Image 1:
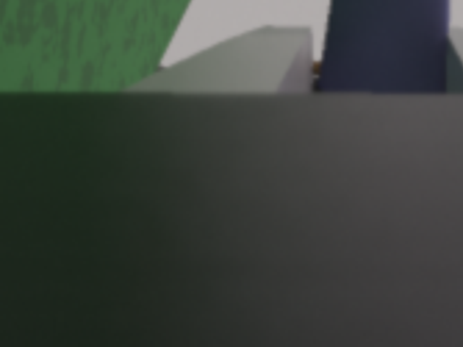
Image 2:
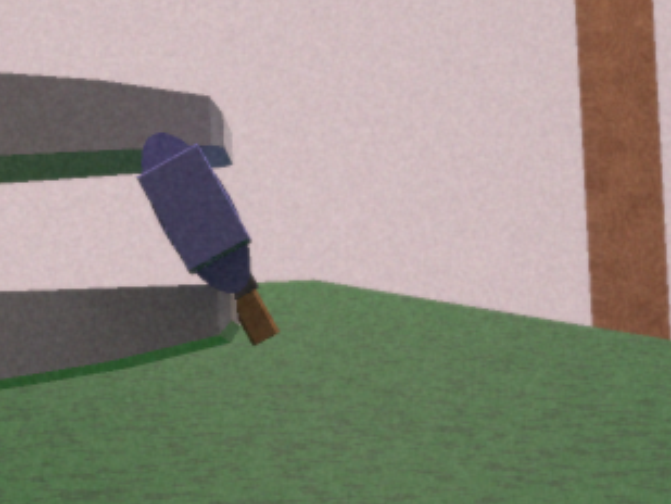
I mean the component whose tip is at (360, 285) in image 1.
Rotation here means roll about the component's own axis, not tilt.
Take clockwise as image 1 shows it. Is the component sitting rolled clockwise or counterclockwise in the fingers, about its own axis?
clockwise
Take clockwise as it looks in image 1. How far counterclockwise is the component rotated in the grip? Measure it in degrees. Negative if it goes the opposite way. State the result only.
-27
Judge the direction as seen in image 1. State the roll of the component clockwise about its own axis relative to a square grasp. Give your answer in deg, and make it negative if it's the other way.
27
